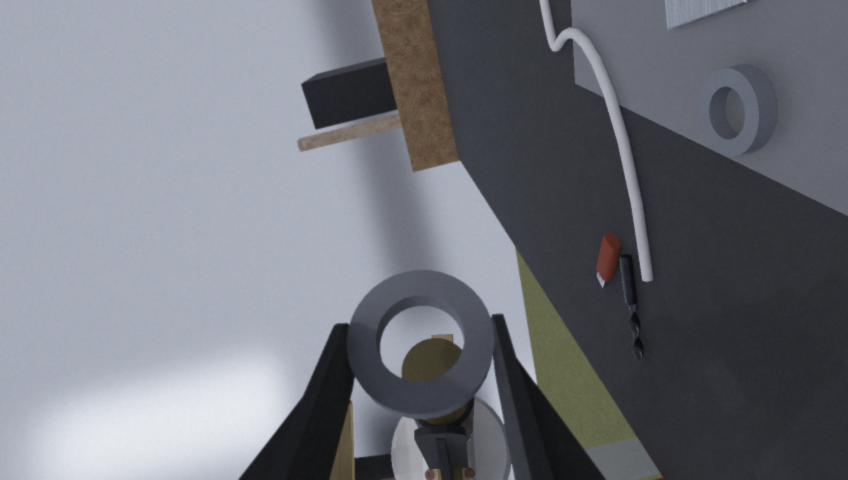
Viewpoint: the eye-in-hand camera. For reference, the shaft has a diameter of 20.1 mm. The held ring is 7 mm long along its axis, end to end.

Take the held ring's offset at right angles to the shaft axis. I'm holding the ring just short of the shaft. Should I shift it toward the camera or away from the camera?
I should shift it away from the camera.
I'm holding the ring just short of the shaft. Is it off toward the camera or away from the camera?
It's off toward the camera.
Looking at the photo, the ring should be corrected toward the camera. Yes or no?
No
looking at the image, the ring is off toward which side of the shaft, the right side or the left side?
the left side
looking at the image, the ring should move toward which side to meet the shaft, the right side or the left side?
the right side
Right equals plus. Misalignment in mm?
-1.9 mm
